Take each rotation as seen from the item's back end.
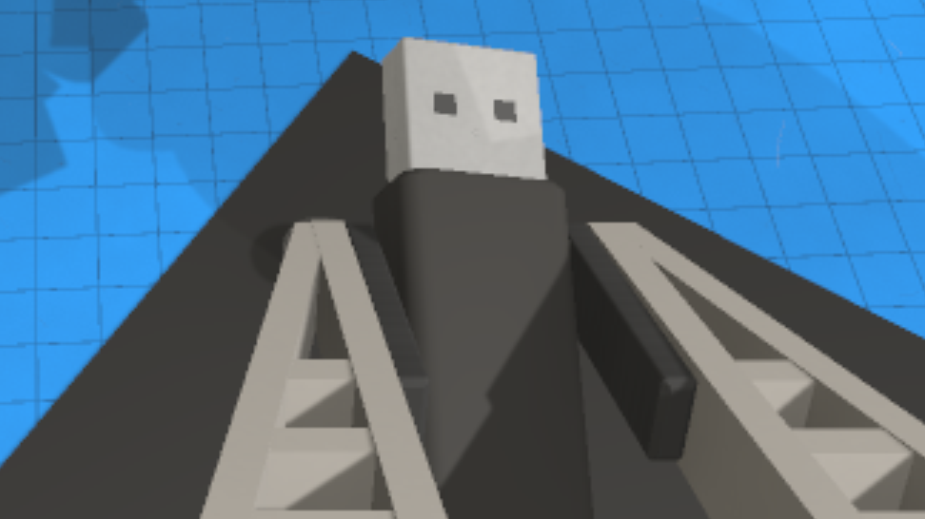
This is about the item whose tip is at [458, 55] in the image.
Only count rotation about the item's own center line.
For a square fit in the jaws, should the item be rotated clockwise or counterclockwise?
counterclockwise
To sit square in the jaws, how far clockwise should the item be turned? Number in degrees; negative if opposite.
-14
